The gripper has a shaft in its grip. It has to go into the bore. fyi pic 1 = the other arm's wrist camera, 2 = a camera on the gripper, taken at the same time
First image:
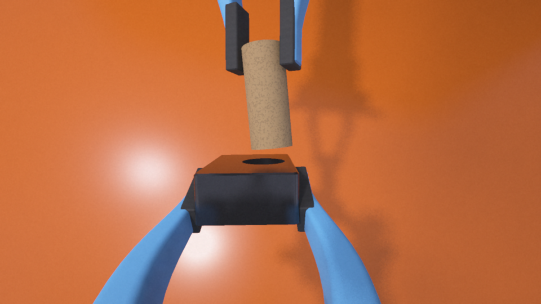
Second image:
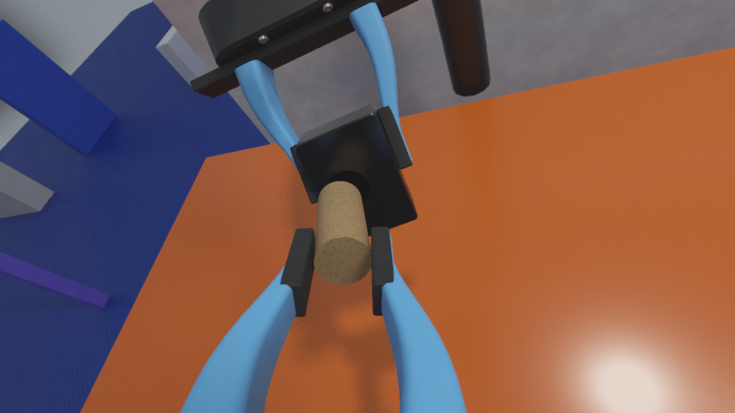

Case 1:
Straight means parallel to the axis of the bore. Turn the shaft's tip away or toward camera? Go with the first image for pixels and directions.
away
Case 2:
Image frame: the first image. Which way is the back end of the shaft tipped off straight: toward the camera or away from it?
The back end is tipped away from the camera.
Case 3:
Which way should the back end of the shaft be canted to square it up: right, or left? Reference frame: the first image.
It should be canted right.
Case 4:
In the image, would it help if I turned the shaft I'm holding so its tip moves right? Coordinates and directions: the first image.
No
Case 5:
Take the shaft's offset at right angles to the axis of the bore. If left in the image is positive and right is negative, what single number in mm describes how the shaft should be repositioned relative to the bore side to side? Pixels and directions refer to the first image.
+4.3 mm
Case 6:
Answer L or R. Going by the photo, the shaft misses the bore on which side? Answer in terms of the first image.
R
